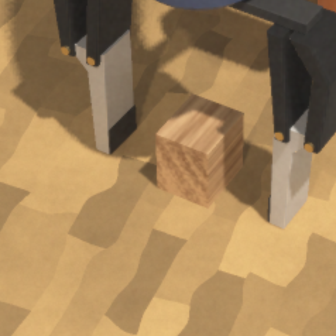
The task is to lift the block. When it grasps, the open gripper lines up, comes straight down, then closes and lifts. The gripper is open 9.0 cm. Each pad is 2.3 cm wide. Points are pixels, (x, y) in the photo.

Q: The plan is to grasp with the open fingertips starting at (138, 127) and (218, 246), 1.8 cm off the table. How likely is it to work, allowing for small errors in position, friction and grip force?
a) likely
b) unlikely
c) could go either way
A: b
